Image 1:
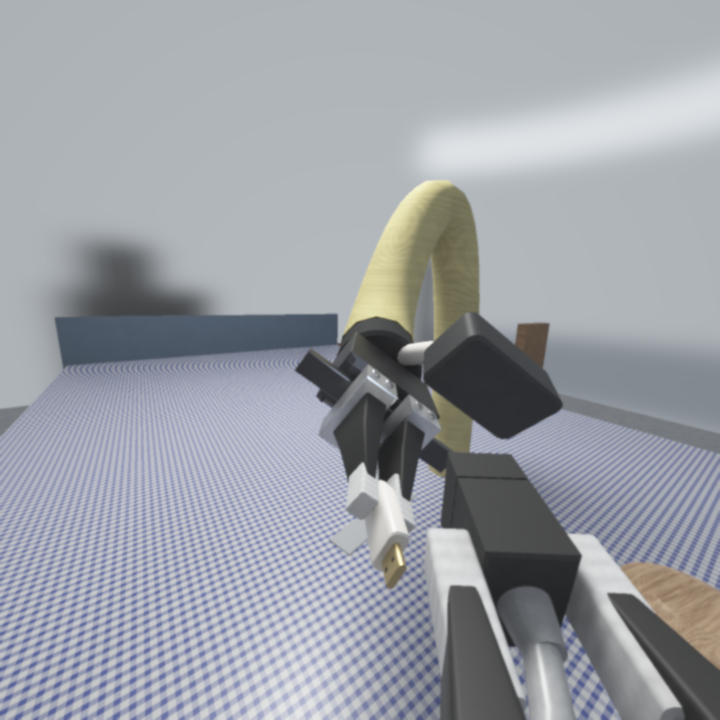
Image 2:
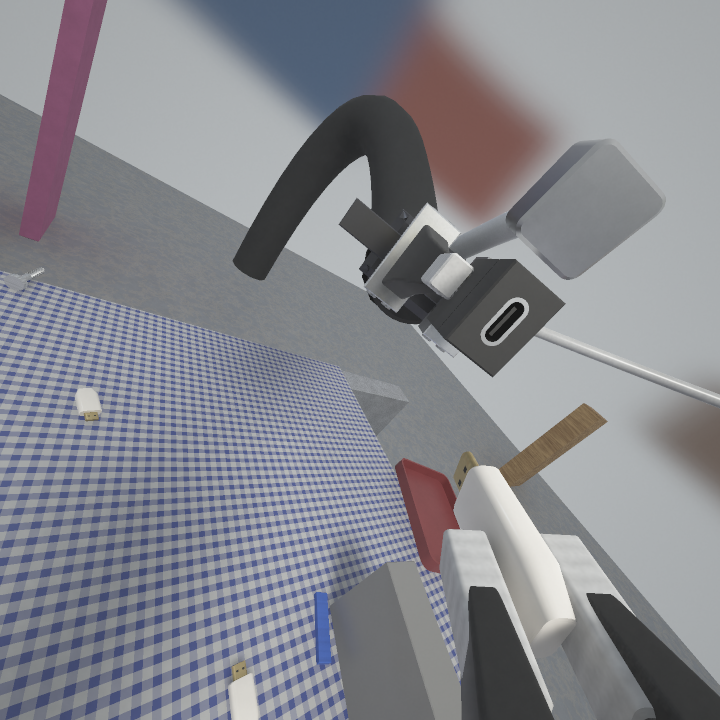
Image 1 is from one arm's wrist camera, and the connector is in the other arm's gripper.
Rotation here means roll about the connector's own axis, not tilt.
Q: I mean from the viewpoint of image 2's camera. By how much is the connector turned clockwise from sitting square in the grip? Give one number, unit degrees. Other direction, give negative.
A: 10
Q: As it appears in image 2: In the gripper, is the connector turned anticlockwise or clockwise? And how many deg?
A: 10 degrees clockwise
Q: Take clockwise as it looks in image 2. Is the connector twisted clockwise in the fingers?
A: Yes
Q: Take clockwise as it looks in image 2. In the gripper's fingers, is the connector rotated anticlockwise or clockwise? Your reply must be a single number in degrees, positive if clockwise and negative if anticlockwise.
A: 10
